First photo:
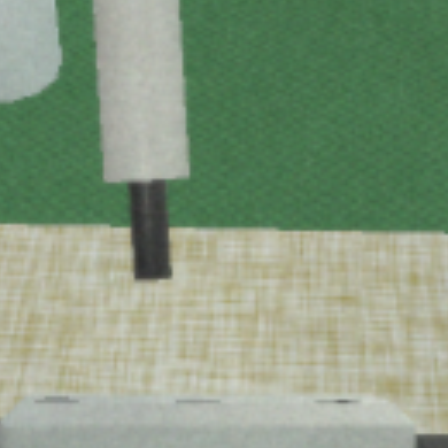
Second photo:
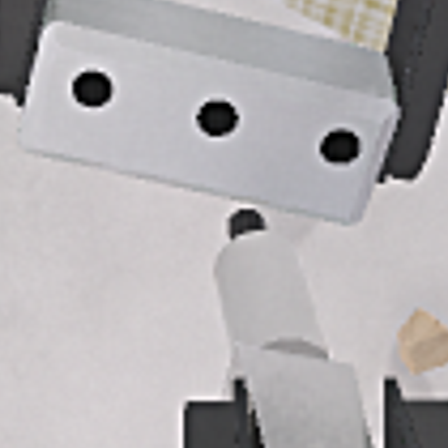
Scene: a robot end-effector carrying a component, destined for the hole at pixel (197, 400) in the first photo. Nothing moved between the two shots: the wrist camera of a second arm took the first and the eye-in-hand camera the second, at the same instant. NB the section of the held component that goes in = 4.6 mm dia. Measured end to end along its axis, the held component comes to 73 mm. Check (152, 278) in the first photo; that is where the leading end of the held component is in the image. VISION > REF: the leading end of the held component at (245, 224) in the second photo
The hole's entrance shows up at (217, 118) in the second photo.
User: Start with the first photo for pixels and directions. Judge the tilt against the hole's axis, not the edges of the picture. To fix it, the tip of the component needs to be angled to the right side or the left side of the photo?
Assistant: It needs to be angled to the left side.
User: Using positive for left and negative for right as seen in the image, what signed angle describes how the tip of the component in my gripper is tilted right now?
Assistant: -3°
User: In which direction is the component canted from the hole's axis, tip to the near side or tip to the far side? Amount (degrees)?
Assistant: far side, 6°
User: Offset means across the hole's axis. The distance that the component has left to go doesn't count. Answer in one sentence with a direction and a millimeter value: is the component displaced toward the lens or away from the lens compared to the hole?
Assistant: It is displaced 5.9 mm away from the lens.
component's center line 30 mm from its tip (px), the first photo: (137, 29)
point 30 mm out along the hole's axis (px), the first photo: (196, 142)
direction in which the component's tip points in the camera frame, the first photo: [0.06, 1.00, 0.04]
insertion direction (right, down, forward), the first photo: [0.00, 1.00, -0.06]
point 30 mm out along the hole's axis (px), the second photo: (221, 243)
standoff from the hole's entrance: 14.1 mm
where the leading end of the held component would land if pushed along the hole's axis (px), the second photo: (242, 167)
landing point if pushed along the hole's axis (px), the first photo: (153, 396)
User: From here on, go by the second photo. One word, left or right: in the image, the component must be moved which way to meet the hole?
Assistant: left
